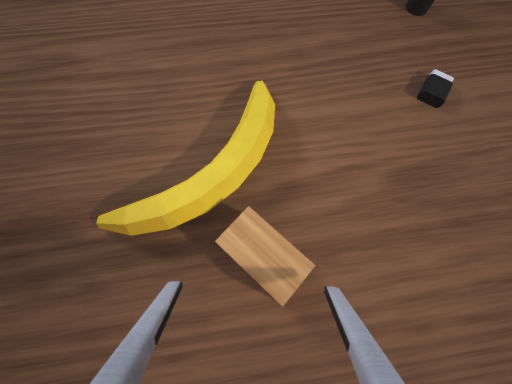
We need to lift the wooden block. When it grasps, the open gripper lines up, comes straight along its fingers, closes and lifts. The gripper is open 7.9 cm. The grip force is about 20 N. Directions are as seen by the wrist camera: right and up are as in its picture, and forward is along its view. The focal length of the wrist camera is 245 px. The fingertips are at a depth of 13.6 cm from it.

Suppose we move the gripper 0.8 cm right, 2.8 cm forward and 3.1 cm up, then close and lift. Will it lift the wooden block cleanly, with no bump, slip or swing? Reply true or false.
false
